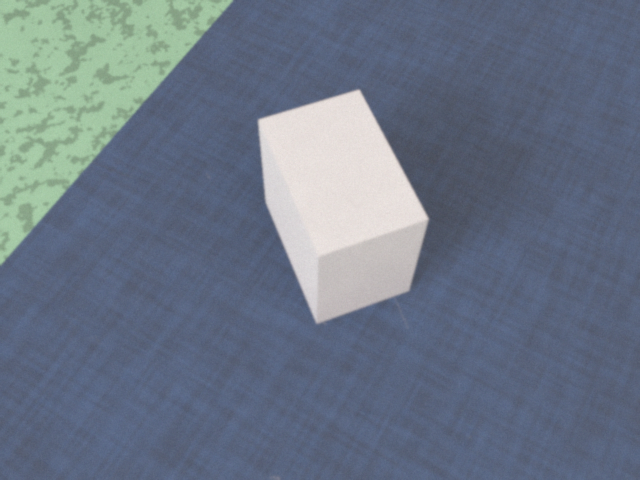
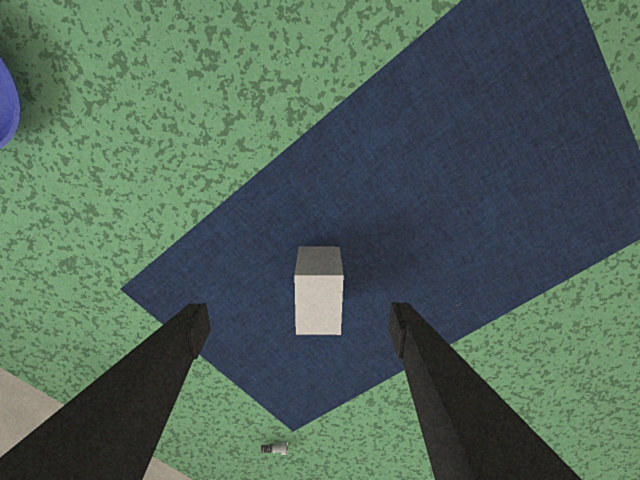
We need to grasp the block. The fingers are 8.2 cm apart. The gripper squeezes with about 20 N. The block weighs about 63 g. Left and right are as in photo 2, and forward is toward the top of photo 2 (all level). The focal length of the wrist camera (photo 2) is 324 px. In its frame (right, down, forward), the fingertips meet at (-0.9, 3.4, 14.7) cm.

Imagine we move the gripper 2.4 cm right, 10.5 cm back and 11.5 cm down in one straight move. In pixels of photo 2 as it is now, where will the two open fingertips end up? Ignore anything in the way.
(291, 333) and (381, 333)

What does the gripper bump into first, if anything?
The table
